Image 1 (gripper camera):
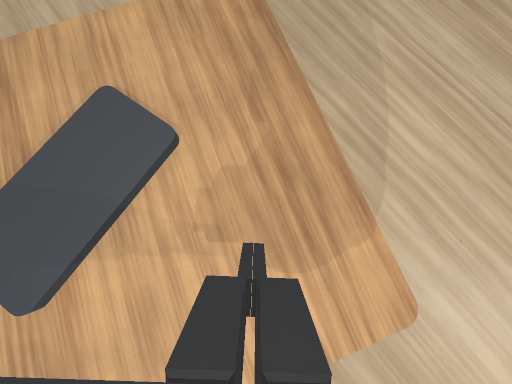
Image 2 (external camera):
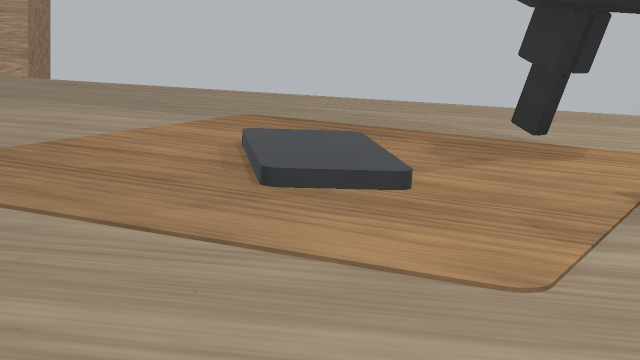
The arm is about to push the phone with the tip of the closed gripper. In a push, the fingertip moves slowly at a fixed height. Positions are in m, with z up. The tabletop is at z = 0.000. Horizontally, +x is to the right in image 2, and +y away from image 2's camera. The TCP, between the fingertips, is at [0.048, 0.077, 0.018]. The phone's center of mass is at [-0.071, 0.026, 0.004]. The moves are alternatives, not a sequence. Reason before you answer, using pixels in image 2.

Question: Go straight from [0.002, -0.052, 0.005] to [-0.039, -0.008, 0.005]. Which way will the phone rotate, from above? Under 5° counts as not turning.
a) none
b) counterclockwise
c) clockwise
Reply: Center of mass: [317, 155]
Path: [480, 187] to [383, 167]
The line of the push goes through the center of mass.
The fingertip meets that side 55° from head-on, so it slides along it, and the force ends up left of the center of mass.
That turns it clockwise.
Answer: c

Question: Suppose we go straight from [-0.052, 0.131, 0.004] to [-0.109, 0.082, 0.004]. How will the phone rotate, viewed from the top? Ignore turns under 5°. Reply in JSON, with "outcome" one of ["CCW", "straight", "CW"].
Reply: Center of mass: [317, 155]
Path: [347, 132] to [250, 138]
Looking along the push, its line passes 0.068 m right of the center of mass.
Pushing on the right turns it counterclockwise.
Answer: {"outcome": "CCW"}

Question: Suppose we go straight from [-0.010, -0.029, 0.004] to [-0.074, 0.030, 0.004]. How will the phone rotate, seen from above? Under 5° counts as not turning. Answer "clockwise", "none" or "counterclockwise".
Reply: Center of mass: [317, 155]
Path: [447, 178] to [311, 153]
Looking along the push, its line passes 0.001 m right of the center of mass.
The fingertip meets that side 51° from head-on, so it slides along it, and the force ends up left of the center of mass.
That turns it clockwise.
Answer: clockwise

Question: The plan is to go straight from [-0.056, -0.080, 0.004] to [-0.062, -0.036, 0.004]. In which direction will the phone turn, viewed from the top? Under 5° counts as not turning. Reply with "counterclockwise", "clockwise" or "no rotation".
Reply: Center of mass: [317, 155]
Path: [352, 193] to [336, 175]
The line of the push goes through the center of mass.
That leaves almost no lever to turn it.
Answer: no rotation

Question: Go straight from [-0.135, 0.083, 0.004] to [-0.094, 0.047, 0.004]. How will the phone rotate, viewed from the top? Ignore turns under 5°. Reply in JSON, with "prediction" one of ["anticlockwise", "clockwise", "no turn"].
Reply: Center of mass: [317, 155]
Path: [205, 135] to [274, 147]
The line of the push goes through the center of mass.
The fingertip meets that side 49° from head-on, so it slides along it, and the force ends up left of the center of mass.
That turns it clockwise.
Answer: {"prediction": "clockwise"}
